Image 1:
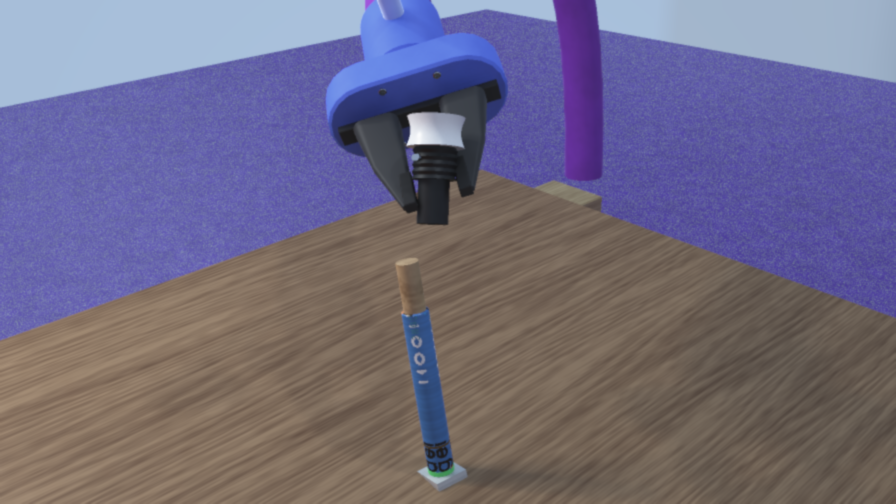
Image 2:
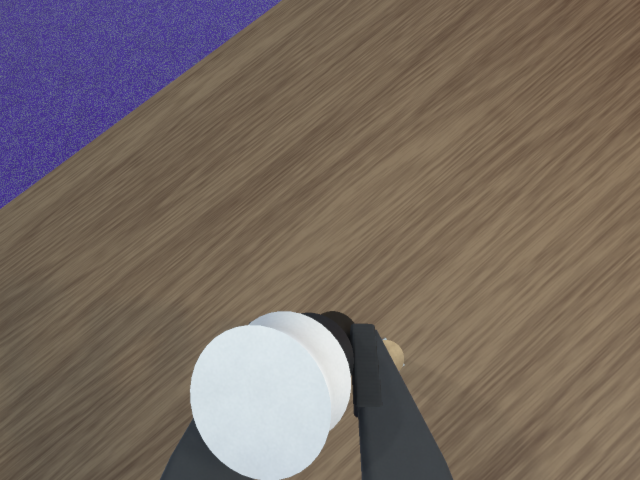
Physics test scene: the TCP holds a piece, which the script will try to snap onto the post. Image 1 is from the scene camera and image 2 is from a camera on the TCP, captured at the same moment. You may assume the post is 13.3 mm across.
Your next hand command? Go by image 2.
Tilt the piece's tail end 10.6 deg to the right and 16.1 deg toward the top of the picture, pivoting on its leading end. Move the piece 18 mm to the right and 7 mm toward the bottom of the picture. Then slide it straight on.
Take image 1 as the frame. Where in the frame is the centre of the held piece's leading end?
(432, 224)
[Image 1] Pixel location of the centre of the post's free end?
(406, 261)
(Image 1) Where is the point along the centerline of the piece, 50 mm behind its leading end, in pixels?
(435, 134)
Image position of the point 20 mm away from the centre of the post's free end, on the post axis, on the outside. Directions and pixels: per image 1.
(401, 228)
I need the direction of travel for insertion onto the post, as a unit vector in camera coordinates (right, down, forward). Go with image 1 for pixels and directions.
[0.14, 0.95, 0.28]
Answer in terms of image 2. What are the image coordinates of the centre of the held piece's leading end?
(334, 336)
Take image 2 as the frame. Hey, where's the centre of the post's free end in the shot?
(386, 357)
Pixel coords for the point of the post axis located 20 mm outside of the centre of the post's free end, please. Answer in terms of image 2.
(387, 357)
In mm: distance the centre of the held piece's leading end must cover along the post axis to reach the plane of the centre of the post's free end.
21 mm
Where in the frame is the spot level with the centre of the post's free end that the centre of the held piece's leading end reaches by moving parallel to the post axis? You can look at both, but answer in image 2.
(339, 340)
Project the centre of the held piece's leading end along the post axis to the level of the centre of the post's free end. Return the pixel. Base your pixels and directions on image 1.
(437, 260)
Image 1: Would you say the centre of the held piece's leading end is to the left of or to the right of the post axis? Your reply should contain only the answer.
right
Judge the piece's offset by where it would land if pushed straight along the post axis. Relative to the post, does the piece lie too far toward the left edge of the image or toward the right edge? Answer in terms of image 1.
It lies too far toward the right edge.
